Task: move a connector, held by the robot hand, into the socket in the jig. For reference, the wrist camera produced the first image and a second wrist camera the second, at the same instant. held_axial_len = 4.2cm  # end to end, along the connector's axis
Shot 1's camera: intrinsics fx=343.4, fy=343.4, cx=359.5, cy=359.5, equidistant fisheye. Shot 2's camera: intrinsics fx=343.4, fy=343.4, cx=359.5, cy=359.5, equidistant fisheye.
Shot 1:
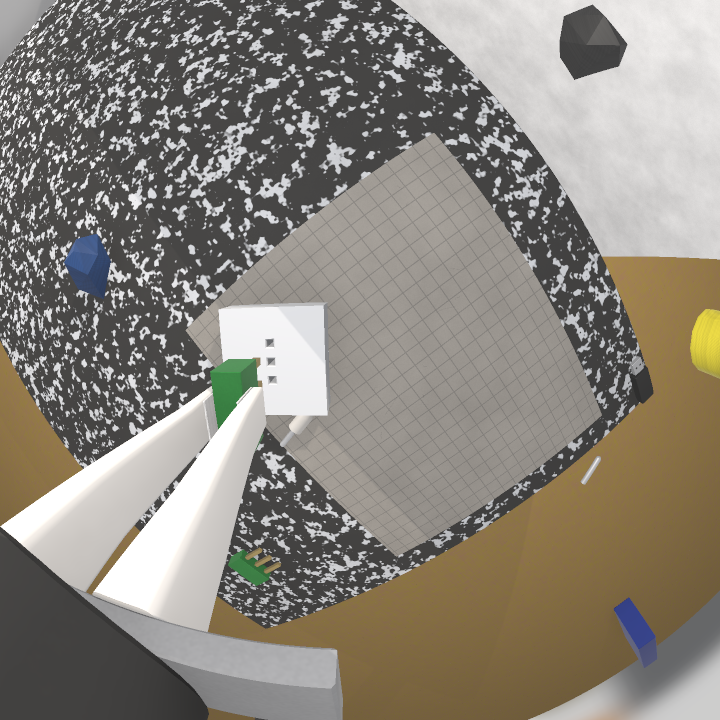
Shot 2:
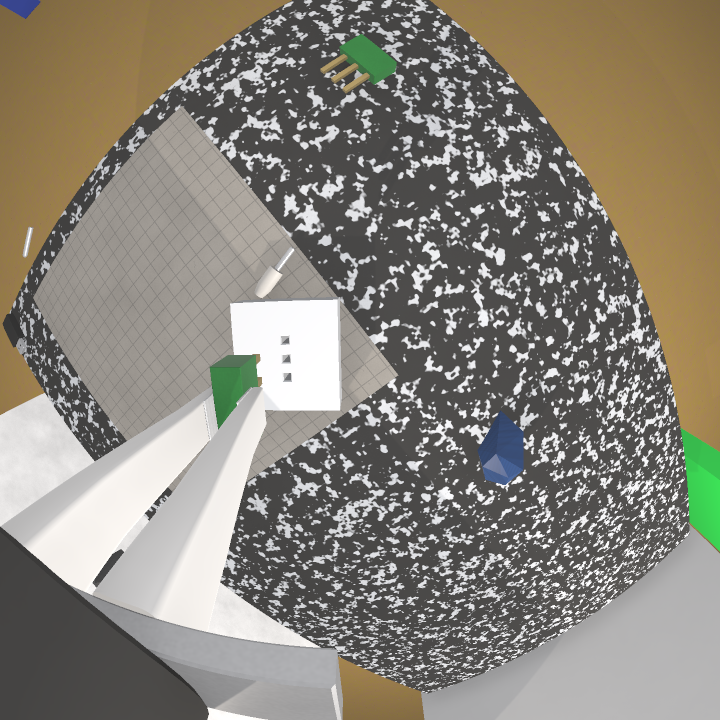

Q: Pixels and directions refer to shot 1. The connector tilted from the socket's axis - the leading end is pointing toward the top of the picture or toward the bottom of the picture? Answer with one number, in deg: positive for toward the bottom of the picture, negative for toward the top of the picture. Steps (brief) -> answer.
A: Leading end at (258, 384)
10 mm back along its center line: (253, 390)
If it were straight, that would be at (253, 390)
The difference has a component of 0.0 px toward the bottom of the picture
At about 1.98 px/mm, that's 0.0 / 1.98 = 0.0 mm
Its back end leans asin(0.0 / 10) = 0° that way
Final answer: 0
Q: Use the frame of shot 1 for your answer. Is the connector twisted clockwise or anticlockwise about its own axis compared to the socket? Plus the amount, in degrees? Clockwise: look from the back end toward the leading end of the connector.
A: 0°
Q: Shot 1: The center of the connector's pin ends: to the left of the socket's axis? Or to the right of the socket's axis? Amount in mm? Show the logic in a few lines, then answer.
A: Leading end at (258, 384), socket at (271, 362)
Gap along the axis ≈ 44.3 mm
Pushed straight in, it lands at (278, 362)
Its miss has a component of 7.5 px to the right
Scale that way ≈ 1.53 px/mm
Offset = 7.5 / 1.53 = 4.9 mm
Final answer: 4.9 mm right
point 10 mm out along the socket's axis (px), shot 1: (267, 366)
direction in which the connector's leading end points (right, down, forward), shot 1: [0.00, -0.25, 0.97]
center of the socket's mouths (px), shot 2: (285, 358)
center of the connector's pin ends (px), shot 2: (258, 380)
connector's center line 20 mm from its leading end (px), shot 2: (246, 393)
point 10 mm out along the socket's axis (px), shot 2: (282, 362)
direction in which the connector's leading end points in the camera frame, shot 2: [0.00, -0.25, 0.97]
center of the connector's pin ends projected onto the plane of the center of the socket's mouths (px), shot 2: (278, 359)
